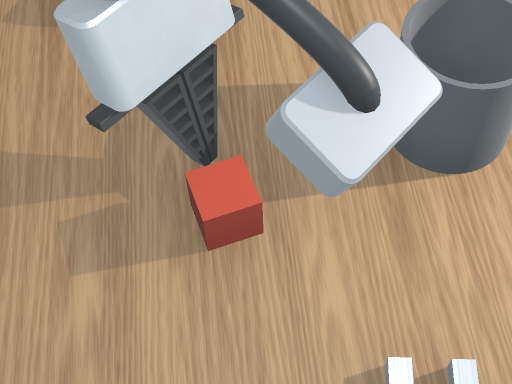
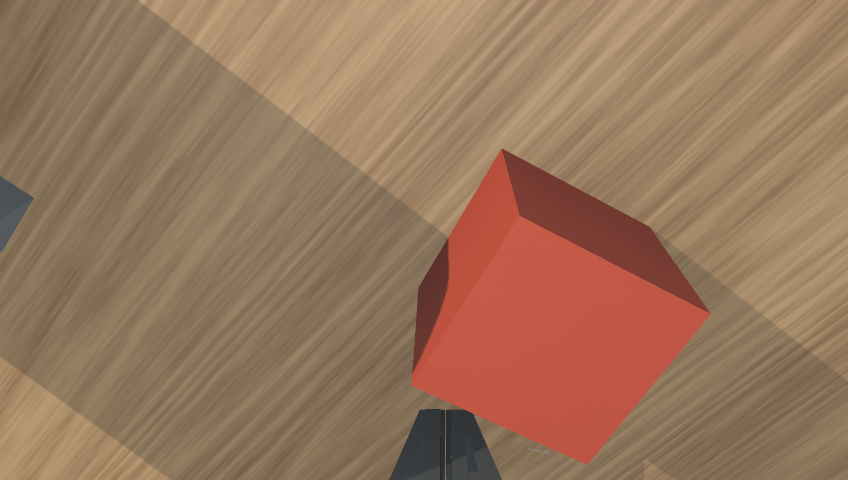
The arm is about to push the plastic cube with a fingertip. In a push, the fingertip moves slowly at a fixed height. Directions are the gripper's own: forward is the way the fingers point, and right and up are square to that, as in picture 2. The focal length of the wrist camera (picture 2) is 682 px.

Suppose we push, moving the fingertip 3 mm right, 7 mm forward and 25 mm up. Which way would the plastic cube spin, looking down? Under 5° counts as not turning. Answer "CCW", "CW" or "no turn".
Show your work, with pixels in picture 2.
The push goes from (445, 427) to (460, 313).
In picture 2, it goes mostly up.
The center of mass is at (542, 298). Projected to the push's height, it's at (539, 287).
The push's line passes left of the center of mass.
Pushing up, left of the center of mass, turns it clockwise.
Answer: CW
